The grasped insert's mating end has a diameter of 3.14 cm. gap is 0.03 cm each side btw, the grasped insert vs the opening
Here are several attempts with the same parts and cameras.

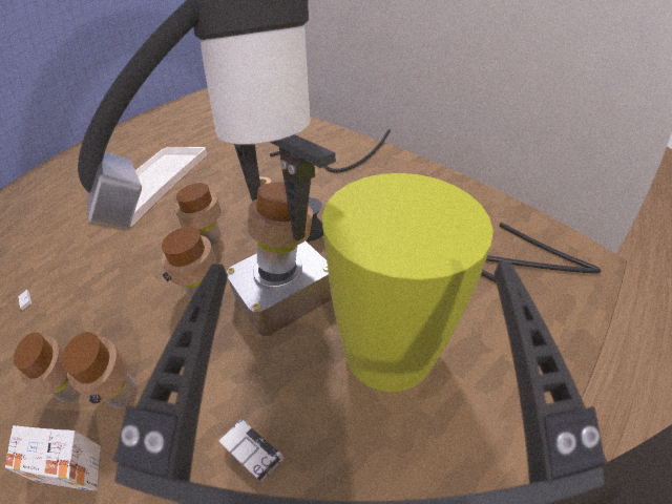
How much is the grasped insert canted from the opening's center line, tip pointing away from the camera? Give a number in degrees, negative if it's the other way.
-5
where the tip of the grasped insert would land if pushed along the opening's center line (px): [277, 267]

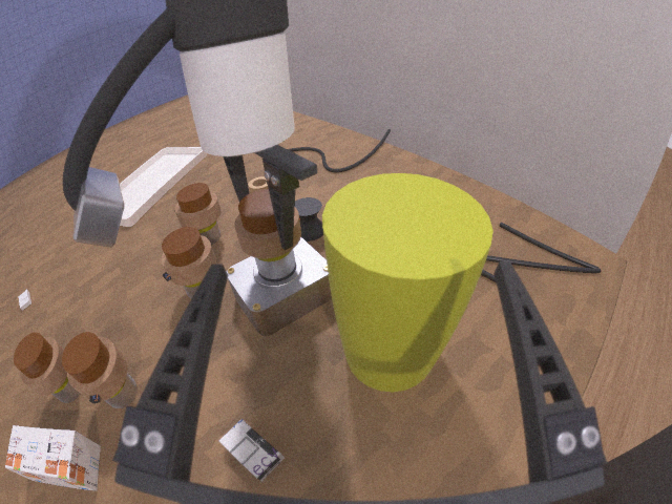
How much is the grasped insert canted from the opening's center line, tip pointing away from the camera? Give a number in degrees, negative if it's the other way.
0
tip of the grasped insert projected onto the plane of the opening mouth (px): [277, 267]

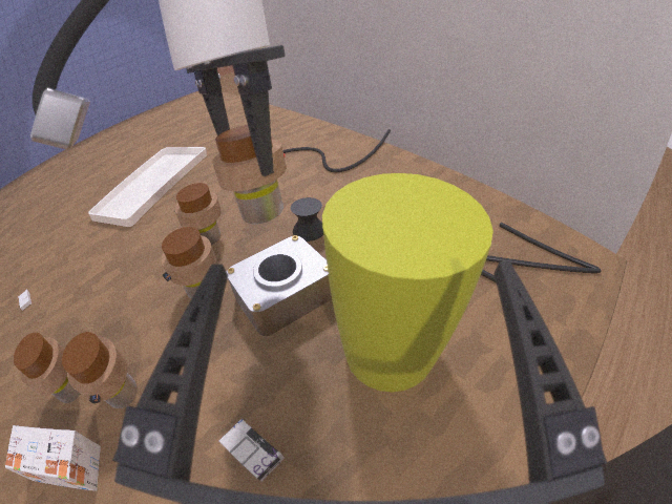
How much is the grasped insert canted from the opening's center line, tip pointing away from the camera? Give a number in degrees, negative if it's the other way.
-7
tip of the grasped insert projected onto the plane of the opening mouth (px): [274, 265]

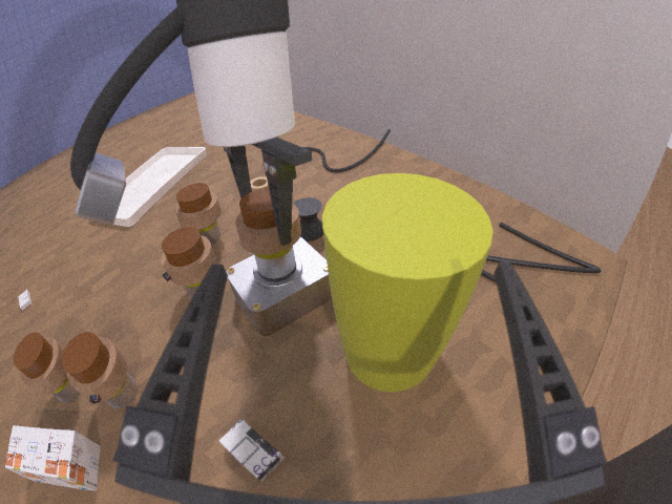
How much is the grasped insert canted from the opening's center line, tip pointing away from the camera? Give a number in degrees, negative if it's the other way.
-5
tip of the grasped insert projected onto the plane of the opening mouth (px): [277, 267]

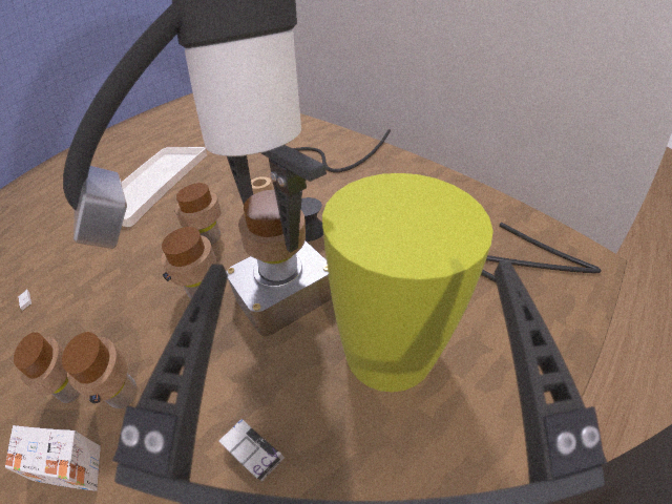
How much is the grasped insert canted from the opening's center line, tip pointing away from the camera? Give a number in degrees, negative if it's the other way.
3
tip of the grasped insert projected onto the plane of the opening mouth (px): [278, 269]

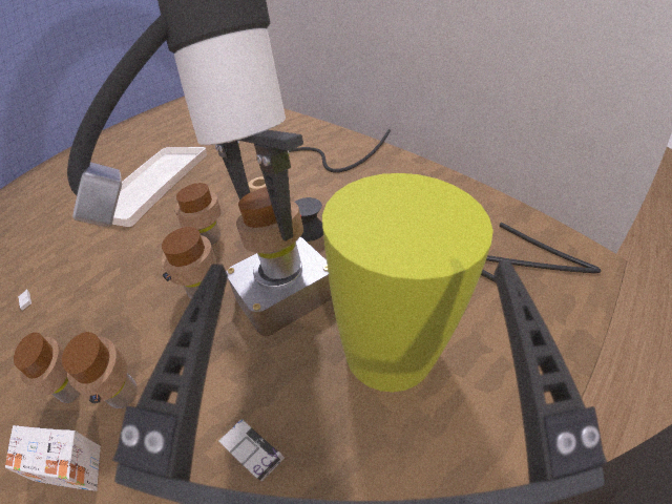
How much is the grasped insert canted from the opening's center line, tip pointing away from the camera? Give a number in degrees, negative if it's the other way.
-10
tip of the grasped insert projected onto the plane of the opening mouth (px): [283, 270]

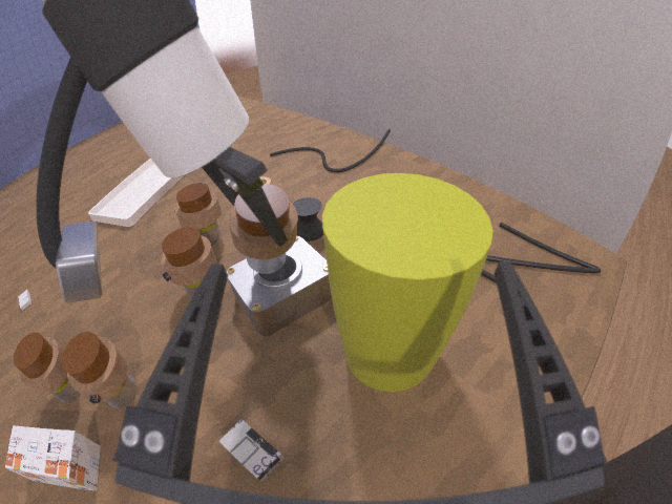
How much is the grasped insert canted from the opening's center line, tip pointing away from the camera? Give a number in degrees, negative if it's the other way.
12
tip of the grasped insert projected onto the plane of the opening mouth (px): [269, 269]

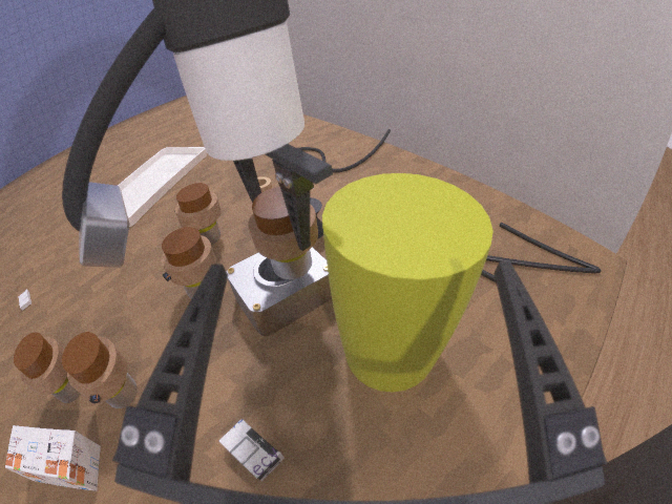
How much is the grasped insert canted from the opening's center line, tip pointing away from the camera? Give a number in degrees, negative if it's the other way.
2
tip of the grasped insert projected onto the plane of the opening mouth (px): [293, 271]
